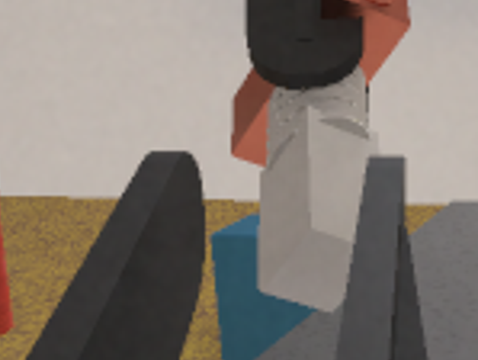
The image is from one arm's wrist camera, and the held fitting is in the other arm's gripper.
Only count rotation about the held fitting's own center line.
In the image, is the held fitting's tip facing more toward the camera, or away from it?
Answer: Toward
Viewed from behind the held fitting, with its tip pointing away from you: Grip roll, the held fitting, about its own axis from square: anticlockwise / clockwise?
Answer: Anticlockwise
